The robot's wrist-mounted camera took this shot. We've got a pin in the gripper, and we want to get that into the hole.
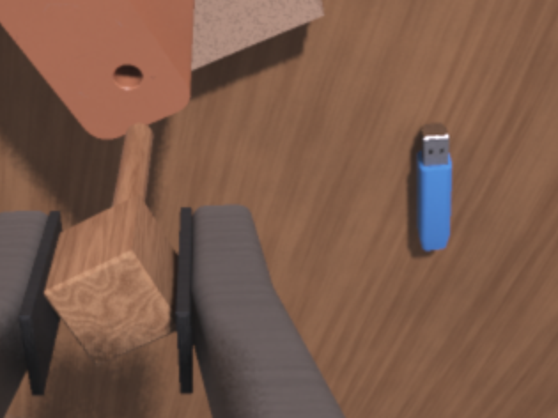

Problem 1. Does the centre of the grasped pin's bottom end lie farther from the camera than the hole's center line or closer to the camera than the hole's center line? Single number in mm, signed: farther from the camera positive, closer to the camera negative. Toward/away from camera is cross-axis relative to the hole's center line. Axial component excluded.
-4.4
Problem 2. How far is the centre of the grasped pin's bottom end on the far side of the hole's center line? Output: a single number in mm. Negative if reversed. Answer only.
-4.4
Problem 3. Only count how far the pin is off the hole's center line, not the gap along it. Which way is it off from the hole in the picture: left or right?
Right
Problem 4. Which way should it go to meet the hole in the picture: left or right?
Left
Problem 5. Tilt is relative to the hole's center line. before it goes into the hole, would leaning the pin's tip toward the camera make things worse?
no
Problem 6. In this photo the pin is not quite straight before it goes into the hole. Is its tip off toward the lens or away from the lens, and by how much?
Away from the lens, 16°
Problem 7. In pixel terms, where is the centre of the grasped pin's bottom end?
[139, 136]
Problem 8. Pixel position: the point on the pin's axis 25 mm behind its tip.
[130, 196]
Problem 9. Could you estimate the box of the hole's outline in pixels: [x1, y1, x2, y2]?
[113, 65, 142, 88]
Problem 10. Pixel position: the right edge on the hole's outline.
[142, 78]
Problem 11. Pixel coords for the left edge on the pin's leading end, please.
[125, 134]
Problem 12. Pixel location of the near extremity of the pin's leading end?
[140, 123]
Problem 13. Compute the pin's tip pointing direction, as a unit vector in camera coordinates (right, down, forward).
[0.01, -0.54, 0.84]
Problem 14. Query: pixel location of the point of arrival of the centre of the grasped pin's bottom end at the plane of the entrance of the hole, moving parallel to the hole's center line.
[147, 62]
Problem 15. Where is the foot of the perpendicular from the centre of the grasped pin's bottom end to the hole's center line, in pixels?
[117, 151]
